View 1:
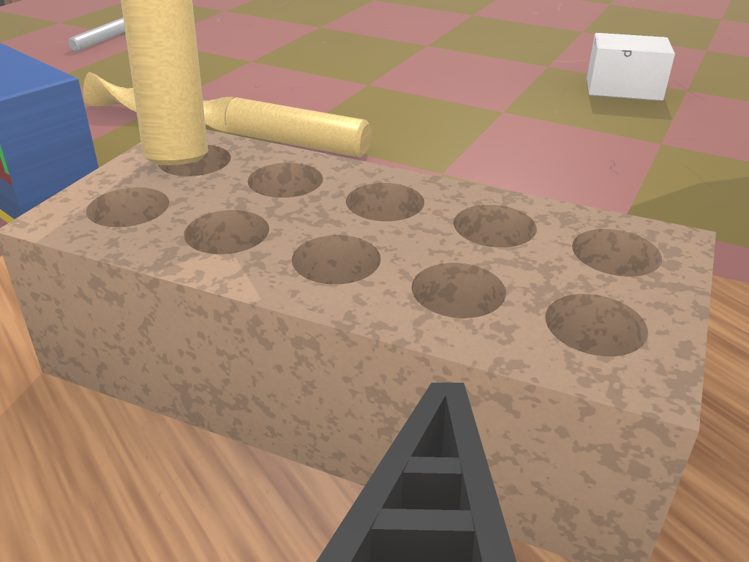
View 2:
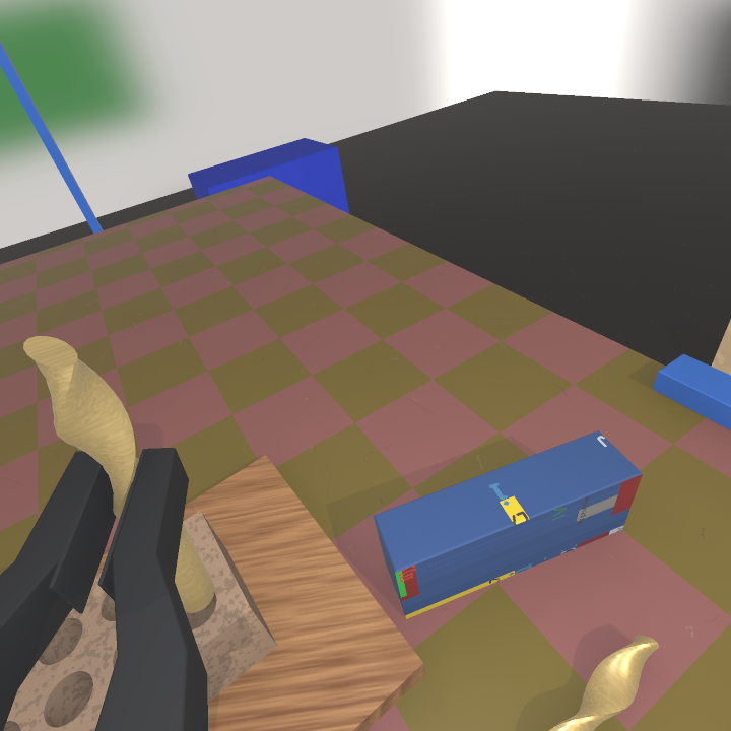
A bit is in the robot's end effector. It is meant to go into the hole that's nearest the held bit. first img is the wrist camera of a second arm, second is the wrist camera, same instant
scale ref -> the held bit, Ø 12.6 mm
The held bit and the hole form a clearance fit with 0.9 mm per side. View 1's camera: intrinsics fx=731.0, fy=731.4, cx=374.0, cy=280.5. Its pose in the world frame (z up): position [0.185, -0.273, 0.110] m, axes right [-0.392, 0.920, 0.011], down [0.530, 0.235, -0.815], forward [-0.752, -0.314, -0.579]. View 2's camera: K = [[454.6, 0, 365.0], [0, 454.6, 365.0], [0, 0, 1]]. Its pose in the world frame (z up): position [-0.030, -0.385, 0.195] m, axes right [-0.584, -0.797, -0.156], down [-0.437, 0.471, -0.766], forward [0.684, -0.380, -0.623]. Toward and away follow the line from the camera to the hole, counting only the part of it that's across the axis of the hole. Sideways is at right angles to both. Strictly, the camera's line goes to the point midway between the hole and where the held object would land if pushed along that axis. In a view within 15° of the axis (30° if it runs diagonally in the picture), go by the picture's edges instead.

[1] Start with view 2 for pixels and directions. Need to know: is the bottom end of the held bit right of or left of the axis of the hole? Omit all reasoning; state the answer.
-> Right
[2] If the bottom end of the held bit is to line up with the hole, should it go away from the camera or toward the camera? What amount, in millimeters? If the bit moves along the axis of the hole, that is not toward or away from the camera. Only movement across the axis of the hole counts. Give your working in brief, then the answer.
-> View 2: leading end at (196,594), hole at (195,607)
View 1: leading end at (176,158), hole at (194,159)
Let g be the gap along the axis, d the offset away from view 2's camera, and s the offset to the right in view 2
s ≈ 2.6 mm
In view 2 it looks 2.8 mm out along the axis: 0.58 g + 0.82 d - 0.01 s = 2.8
In view 1 it looks 0.5 mm out along the axis: 0.9 g - 0.39 d + 0.18 s = 0.5
Solving: g = 1.2 mm, d = 2.6 mm
Answer: 2.6 mm toward
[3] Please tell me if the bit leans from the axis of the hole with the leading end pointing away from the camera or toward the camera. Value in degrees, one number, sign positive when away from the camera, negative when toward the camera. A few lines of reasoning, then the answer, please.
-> Leading end at (196,594)
50 mm back along its center line: (156,527)
If it were straight, that would be at (127,514)
The difference has a component of 25.2 px toward the camera
At about 2.51 px/mm, that's 25.2 / 2.51 = 10.0 mm
Its tail end leans asin(10.0 / 50) = 12° that way, so its leading end points away from the camera
Answer: 12
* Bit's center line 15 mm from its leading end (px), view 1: (167,81)
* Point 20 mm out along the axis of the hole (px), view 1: (180,62)
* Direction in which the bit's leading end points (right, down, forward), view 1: [0.01, 0.92, 0.40]
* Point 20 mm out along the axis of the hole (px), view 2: (171,579)
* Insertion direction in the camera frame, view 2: [0.16, 0.77, 0.62]
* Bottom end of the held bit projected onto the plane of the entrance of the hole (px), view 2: (197,596)
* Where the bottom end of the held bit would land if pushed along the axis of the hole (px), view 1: (177,164)
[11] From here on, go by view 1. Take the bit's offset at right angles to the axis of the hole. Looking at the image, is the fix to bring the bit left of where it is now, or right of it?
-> The fix is to bring it right.
